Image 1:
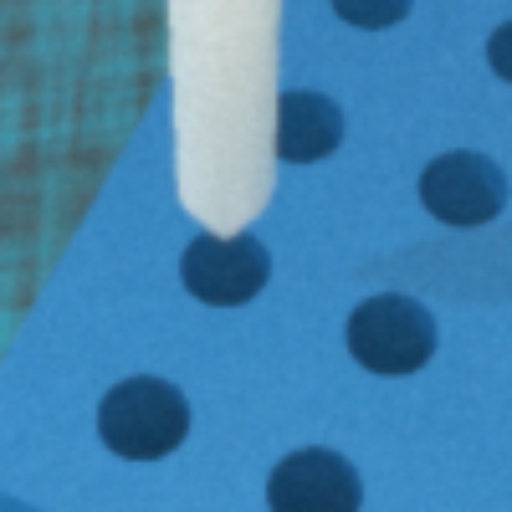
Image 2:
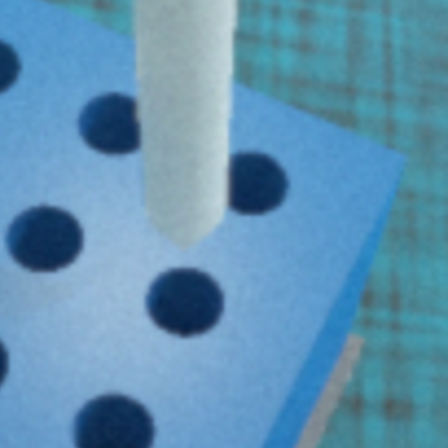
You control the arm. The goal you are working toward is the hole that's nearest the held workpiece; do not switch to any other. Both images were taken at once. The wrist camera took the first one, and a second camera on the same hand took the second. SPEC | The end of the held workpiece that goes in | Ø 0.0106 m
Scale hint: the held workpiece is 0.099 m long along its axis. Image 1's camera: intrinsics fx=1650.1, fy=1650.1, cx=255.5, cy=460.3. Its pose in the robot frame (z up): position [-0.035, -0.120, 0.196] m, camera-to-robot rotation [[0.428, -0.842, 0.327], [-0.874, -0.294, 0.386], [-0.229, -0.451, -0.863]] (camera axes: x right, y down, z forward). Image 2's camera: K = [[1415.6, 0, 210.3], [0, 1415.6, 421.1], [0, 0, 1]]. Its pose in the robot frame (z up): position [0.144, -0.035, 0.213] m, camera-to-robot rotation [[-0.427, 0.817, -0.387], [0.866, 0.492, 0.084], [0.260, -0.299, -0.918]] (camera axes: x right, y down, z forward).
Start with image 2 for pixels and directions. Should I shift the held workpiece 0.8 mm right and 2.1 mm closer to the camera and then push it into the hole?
Not yet. Tilt the held workpiece's rear end 3° right, pivoting on its tip. Then make that move, and push it straight in.
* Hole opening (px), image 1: (225, 266)
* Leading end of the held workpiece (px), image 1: (225, 228)
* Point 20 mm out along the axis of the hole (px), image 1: (216, 181)
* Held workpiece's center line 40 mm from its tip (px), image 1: (225, 10)
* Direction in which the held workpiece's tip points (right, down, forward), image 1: [-0.02, 0.39, 0.92]
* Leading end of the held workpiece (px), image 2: (184, 241)
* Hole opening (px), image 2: (185, 301)
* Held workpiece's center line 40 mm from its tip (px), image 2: (184, 58)
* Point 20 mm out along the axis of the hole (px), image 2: (192, 228)
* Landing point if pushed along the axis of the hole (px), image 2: (180, 288)
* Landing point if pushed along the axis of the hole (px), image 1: (230, 281)
